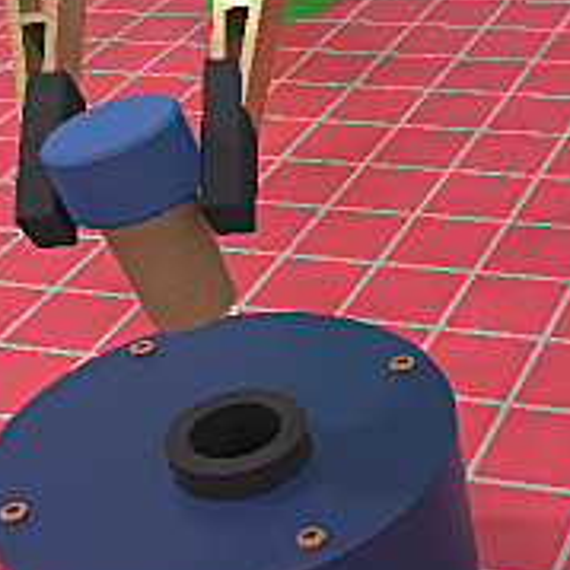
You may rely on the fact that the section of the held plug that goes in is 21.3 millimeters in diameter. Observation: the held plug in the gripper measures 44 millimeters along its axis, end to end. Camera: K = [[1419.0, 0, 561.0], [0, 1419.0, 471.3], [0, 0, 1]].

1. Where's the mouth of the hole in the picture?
(235, 430)
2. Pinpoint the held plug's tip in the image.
(194, 307)
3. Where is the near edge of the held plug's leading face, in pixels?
(199, 326)
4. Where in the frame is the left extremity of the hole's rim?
(188, 441)
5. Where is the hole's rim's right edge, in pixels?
(281, 418)
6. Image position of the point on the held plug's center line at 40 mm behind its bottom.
(117, 144)
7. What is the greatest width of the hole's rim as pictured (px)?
96 px
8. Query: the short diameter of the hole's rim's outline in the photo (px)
53 px
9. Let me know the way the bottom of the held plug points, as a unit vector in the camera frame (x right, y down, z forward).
[0.24, 0.76, 0.60]
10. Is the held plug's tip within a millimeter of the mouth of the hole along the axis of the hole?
No
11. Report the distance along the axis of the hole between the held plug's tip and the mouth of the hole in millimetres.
28.8 mm
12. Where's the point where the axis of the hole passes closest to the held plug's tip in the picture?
(206, 323)
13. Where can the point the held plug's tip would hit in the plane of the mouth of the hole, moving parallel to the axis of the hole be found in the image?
(223, 412)
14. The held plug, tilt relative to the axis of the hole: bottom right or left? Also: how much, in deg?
Right, 9°
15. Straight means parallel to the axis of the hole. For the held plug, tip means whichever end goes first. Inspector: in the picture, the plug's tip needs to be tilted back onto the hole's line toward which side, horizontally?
Left
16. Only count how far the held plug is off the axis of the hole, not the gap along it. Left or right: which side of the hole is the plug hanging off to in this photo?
left
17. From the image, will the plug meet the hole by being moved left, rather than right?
No
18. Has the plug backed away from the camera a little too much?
Yes
